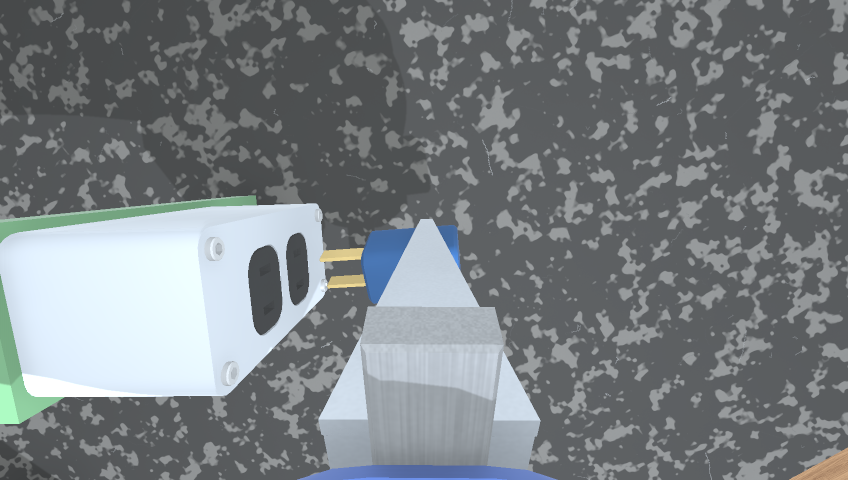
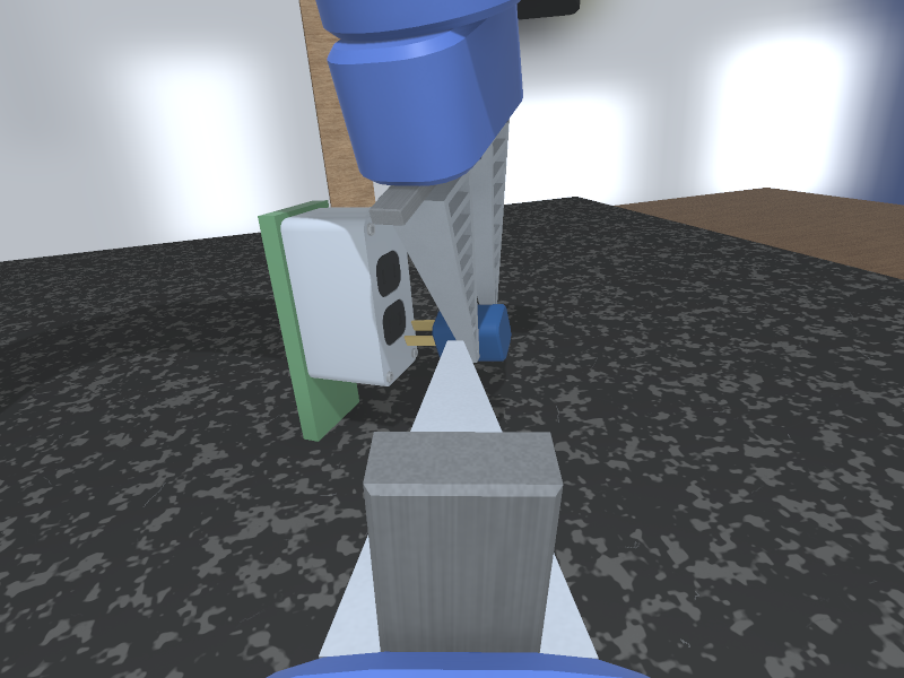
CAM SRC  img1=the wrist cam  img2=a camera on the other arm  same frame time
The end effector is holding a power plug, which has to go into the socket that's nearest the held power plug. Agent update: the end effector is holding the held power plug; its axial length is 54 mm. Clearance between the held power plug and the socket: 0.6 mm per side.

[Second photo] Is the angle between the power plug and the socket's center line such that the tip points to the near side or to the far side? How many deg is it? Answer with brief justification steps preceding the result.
If it were straight, the power plug would be seen about 65° from end-on
It's seen about 66° from end-on
Its rear end leans 66 - 65 = 1° to the far side, so its tip points to the near side
Answer: 1° to the near side

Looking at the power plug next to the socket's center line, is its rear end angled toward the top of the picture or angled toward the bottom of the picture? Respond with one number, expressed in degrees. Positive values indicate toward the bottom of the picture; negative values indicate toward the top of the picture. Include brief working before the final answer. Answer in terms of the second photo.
Tip at (409, 332)
50 mm back along its center line: (497, 332)
If it were straight, that would be at (496, 339)
The difference has a component of 7.1 px toward the top of the picture
At about 1.93 px/mm, that's 7.1 / 1.93 = 3.7 mm
Its rear end leans asin(3.7 / 50) = 4° that way, so its tip points toward the bottom of the picture
Answer: -4

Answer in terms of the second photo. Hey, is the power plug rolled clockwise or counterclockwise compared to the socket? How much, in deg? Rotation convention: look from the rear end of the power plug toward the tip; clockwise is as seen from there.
19° counterclockwise
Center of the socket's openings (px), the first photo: (298, 268)
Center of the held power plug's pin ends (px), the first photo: (325, 269)
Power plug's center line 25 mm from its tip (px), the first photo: (385, 265)
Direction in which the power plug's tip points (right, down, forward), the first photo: [-0.99, 0.07, 0.11]
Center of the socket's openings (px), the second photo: (395, 322)
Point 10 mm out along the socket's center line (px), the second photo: (411, 323)
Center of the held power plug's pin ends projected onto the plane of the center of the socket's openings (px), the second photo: (394, 331)
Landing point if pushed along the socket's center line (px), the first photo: (303, 270)

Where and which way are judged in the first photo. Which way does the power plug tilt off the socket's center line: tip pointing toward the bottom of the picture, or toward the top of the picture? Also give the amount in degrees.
2° down
